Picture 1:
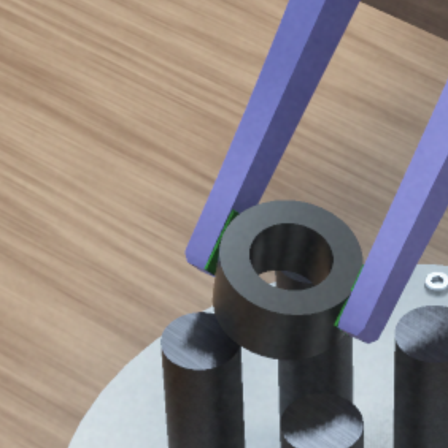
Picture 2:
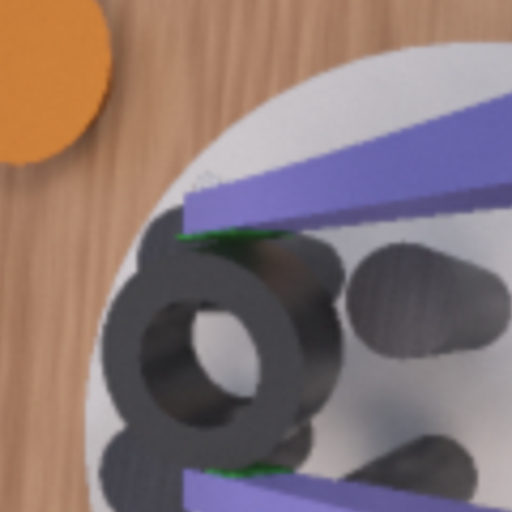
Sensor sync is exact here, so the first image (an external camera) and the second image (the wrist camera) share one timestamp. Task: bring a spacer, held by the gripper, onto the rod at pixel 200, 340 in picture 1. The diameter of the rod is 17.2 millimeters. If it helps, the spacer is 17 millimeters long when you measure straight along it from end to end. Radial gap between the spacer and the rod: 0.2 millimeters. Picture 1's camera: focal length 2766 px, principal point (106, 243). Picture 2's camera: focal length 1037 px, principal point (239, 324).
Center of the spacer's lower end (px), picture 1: (282, 303)
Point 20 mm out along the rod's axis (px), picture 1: (197, 274)
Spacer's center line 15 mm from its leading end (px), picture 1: (290, 261)
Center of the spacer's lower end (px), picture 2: (247, 339)
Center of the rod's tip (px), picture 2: (185, 259)
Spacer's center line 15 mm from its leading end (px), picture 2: (203, 361)
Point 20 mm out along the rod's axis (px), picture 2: (127, 250)
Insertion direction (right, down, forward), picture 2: [0.36, 0.00, 0.93]
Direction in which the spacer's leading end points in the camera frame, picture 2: [0.41, -0.19, 0.89]
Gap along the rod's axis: 7 mm
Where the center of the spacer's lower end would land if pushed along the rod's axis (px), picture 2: (262, 339)
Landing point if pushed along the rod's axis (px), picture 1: (283, 325)

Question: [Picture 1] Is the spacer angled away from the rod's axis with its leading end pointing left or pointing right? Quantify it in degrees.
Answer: Left, 7.0 degrees

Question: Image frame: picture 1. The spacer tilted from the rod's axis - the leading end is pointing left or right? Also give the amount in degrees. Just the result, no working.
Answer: Left, 7.0 degrees

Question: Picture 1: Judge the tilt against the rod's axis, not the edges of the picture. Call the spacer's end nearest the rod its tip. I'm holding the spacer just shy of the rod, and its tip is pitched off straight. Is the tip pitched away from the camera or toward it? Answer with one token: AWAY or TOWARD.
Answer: AWAY

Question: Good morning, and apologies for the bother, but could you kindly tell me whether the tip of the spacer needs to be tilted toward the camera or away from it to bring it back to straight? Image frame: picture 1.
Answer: Toward

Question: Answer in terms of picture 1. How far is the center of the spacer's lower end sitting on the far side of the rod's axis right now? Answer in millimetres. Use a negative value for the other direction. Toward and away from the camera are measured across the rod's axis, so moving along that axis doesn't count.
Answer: 4

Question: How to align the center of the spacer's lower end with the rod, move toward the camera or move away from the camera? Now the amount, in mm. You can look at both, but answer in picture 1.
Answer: Toward, 4 mm

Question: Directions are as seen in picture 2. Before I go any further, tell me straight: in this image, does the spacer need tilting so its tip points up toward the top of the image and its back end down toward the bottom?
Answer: No
